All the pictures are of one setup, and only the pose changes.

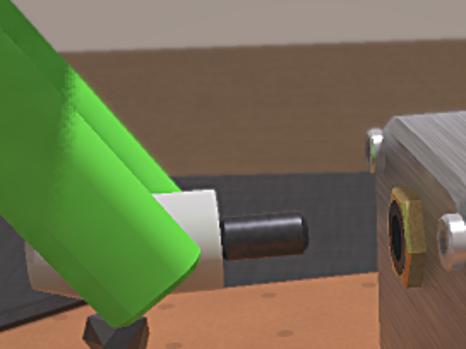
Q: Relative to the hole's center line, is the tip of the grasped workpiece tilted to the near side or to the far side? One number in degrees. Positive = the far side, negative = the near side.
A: 0
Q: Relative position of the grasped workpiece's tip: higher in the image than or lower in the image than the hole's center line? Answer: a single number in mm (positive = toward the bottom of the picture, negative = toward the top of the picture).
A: -1.7
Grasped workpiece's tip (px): (306, 232)
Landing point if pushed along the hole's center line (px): (391, 224)

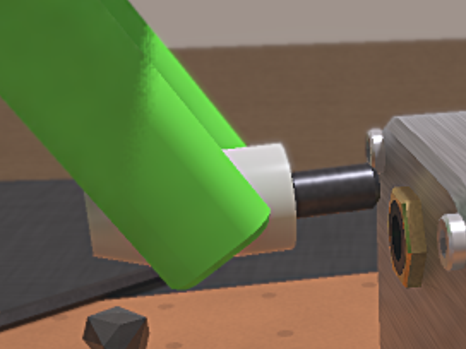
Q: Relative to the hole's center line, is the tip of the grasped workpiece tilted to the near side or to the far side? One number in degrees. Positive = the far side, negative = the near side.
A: +3
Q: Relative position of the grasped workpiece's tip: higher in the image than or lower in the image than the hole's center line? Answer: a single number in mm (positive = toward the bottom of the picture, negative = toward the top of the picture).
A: -6.5
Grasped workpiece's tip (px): (376, 185)
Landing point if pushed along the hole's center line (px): (400, 183)

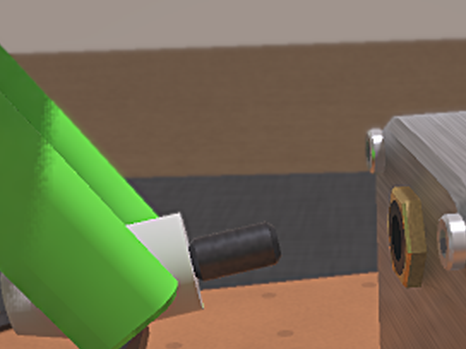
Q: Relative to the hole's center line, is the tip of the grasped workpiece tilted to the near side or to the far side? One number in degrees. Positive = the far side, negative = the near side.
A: -3
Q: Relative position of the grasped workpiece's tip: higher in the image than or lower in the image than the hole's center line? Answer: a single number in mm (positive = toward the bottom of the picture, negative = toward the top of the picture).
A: -0.8
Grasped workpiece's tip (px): (277, 241)
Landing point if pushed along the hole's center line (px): (390, 231)

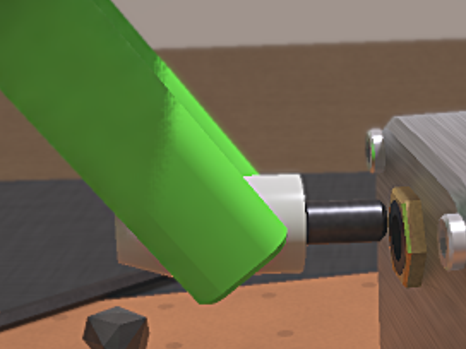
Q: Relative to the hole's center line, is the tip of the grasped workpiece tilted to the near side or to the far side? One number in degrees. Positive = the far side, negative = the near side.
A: +1
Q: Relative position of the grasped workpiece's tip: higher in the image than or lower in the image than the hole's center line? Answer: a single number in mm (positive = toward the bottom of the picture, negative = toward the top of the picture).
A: -2.3
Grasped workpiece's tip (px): (384, 220)
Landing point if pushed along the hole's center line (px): (386, 220)

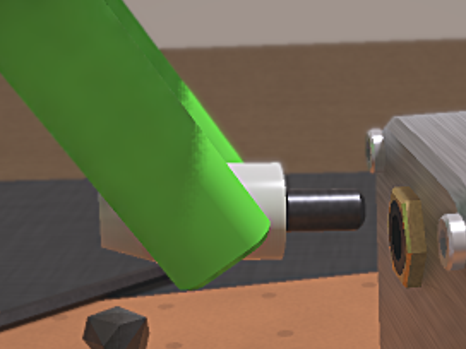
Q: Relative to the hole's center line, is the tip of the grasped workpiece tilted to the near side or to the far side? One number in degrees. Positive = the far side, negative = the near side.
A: +2
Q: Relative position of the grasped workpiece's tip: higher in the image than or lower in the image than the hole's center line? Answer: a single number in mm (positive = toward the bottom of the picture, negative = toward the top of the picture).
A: -4.0
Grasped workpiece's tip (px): (362, 209)
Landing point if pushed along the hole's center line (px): (379, 207)

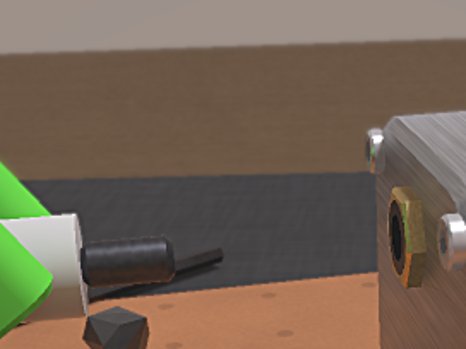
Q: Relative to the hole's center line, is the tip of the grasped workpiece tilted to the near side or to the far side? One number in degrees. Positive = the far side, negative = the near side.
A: 0
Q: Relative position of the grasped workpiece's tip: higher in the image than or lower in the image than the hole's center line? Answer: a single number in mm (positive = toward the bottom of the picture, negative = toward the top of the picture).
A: 0.0
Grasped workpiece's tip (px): (173, 257)
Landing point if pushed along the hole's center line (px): (397, 237)

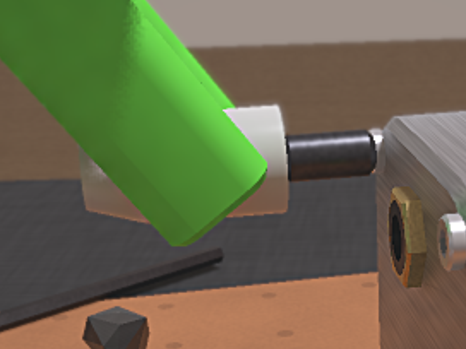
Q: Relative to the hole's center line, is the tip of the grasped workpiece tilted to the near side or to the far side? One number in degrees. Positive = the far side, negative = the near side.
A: 0
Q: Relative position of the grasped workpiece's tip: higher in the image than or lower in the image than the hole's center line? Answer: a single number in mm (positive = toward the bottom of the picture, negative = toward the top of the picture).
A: -10.4
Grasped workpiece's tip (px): (373, 152)
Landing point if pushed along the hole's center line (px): (398, 150)

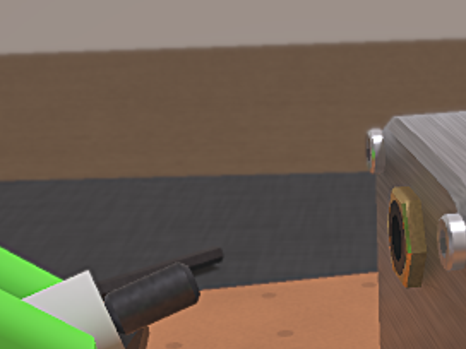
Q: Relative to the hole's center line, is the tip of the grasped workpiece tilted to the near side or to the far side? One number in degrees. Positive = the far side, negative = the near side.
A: +4
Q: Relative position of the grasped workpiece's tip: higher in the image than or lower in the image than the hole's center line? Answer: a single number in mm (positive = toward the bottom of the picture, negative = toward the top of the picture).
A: +2.9
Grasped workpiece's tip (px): (193, 280)
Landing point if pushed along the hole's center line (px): (398, 261)
